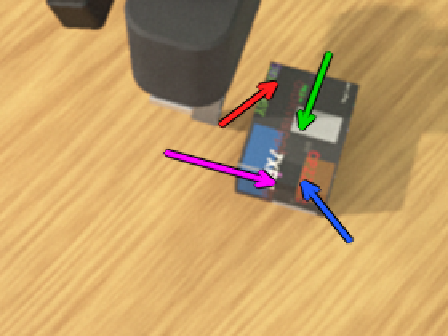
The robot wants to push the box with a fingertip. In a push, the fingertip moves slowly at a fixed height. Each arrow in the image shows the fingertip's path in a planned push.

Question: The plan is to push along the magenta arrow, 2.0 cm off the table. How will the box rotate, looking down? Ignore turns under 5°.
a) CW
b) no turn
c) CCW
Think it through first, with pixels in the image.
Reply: The push goes from (167, 152) to (271, 182).
In the image, it goes mostly right.
The center of mass is at (297, 138).
The push's line passes below the center of mass.
Pushing right, below the center of mass, turns it counterclockwise.
Answer: c
